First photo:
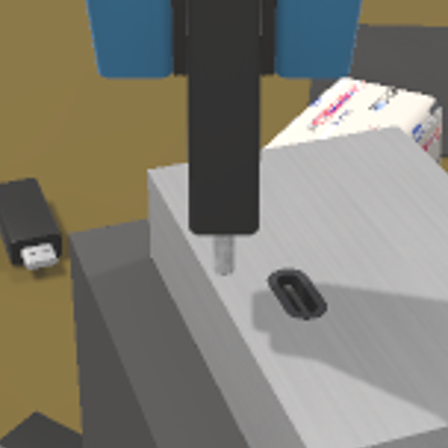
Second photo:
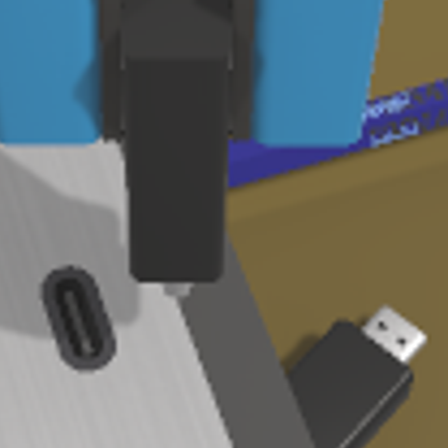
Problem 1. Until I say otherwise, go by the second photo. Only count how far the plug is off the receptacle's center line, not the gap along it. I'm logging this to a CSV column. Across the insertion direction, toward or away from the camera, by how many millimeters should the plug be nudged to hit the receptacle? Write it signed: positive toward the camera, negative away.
2.0
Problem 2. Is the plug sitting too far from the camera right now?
Yes
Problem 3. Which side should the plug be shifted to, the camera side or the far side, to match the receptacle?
The camera side, 2.0 mm.
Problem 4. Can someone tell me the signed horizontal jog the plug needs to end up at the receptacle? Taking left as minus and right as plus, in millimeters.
-9.0 mm
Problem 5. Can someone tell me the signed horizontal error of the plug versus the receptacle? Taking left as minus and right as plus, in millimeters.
+9.0 mm
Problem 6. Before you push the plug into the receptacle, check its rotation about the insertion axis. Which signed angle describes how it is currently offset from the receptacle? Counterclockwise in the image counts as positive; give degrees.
-19°
